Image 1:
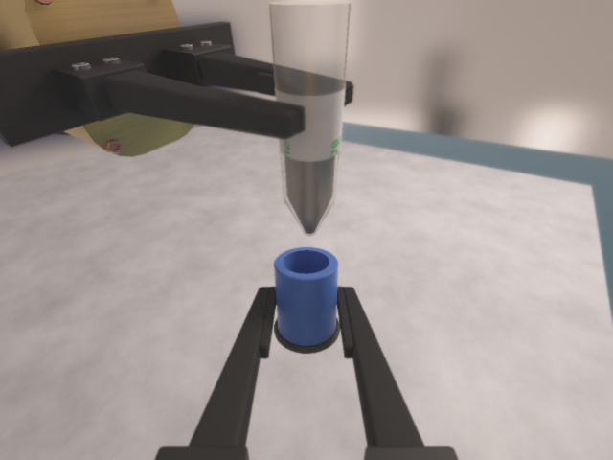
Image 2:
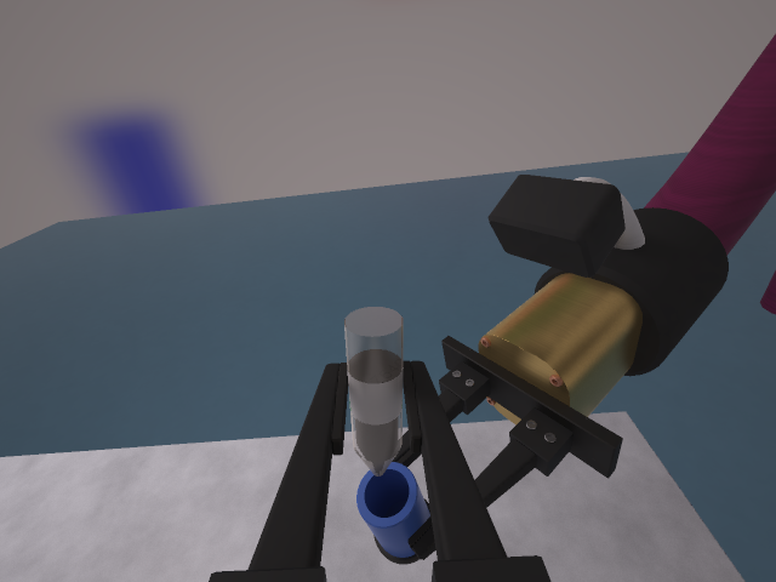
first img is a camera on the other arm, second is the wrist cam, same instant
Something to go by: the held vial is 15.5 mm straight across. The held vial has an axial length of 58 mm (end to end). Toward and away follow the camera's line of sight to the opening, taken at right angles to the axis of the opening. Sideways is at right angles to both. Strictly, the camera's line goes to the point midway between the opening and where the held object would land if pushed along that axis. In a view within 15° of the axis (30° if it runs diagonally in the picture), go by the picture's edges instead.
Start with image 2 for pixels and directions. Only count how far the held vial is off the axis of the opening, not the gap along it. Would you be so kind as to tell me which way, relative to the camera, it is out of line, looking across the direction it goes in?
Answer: Away from the camera
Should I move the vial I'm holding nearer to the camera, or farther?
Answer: I should move it nearer.
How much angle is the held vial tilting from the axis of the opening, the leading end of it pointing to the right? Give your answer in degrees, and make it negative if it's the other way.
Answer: -17
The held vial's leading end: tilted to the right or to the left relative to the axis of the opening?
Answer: left
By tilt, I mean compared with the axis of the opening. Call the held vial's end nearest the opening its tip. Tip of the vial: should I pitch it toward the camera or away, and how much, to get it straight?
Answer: Away, 3°
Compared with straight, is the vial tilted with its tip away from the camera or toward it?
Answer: It's tilted with its tip toward the camera.
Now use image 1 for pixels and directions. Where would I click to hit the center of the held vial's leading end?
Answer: [309, 232]
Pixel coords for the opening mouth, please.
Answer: [306, 261]
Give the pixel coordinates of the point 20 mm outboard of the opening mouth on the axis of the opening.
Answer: [305, 205]
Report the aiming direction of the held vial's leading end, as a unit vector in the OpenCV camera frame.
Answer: [0.01, 0.76, 0.65]
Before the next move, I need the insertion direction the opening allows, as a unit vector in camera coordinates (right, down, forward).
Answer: [0.01, 0.92, 0.40]
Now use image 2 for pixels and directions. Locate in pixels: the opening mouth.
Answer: [386, 492]
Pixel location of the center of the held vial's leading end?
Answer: [378, 471]
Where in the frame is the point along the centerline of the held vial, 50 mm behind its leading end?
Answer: [374, 345]
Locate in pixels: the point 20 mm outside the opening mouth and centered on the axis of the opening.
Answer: [370, 463]
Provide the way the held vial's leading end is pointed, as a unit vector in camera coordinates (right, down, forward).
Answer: [0.01, 0.90, 0.44]
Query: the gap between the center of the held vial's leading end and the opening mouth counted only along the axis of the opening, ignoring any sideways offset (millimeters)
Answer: 11 mm
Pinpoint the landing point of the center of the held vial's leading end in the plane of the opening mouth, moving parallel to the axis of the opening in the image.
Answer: [386, 487]
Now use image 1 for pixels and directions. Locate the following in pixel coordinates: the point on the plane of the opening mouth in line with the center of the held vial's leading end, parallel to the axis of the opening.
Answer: [310, 262]
